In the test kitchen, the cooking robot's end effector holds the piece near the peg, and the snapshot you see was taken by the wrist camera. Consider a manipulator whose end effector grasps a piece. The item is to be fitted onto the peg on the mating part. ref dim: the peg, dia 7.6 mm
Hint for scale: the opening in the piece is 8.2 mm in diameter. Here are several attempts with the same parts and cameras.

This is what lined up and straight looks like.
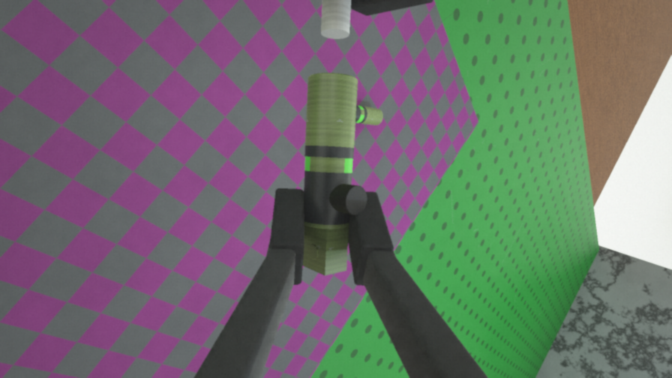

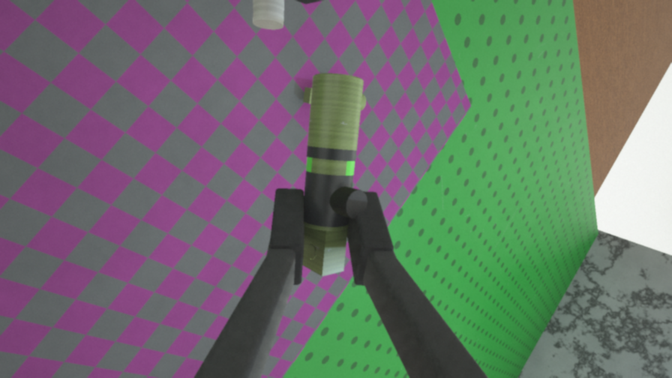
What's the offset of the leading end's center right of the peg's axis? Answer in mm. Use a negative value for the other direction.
19
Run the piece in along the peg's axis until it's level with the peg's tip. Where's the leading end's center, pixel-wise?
[340, 32]
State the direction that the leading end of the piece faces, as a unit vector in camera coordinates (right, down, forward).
[0.09, -0.99, -0.14]
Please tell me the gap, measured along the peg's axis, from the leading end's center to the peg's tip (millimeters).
12

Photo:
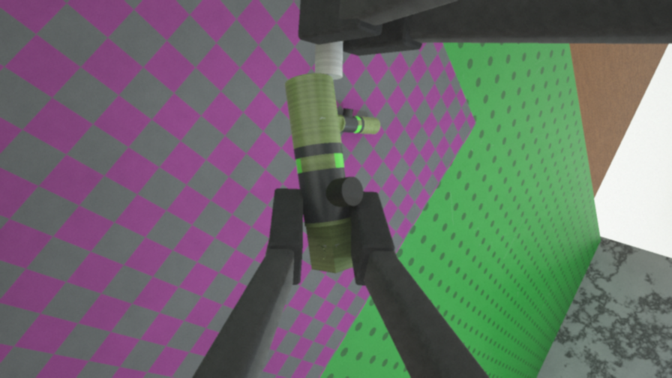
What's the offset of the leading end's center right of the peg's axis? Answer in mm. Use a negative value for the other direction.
-5
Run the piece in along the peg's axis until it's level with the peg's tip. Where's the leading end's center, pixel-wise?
[308, 76]
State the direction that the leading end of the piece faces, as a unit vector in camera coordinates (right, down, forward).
[-0.13, -0.99, -0.01]
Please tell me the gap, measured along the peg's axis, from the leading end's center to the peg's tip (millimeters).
1

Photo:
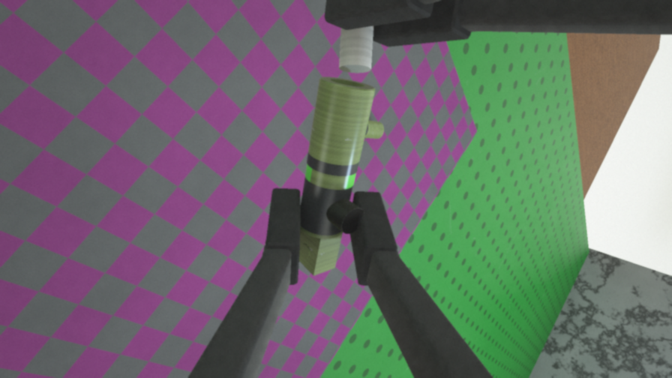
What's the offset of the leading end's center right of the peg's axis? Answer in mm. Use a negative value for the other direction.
-2
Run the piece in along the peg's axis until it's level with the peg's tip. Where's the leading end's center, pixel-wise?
[348, 67]
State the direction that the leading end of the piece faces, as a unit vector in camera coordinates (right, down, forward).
[0.17, -0.90, -0.41]
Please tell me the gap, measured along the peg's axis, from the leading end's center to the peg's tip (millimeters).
3

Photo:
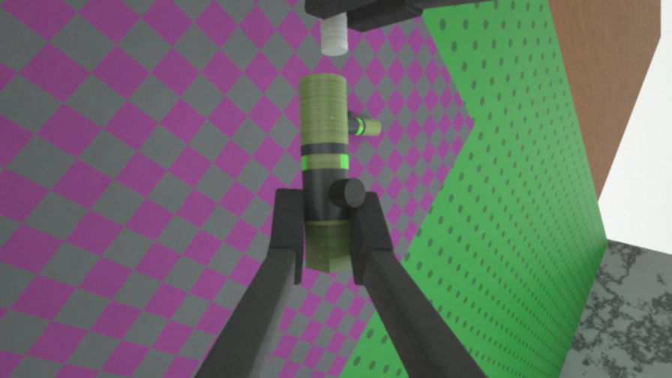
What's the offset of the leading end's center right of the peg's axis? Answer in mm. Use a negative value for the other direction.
-4
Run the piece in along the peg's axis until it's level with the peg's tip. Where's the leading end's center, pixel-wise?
[321, 47]
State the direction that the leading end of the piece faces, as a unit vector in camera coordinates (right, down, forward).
[-0.03, -1.00, 0.02]
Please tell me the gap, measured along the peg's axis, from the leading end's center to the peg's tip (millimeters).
9

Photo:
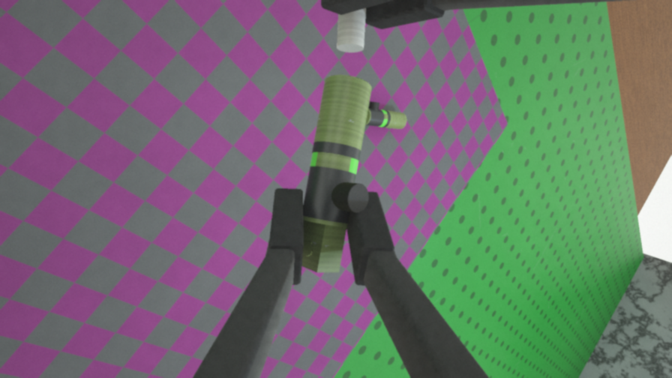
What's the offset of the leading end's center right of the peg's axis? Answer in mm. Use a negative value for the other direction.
0
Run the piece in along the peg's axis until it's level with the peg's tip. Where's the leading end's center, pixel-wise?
[350, 48]
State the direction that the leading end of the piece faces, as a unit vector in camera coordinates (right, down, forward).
[0.17, -0.98, 0.05]
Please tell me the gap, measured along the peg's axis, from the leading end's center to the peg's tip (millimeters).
10
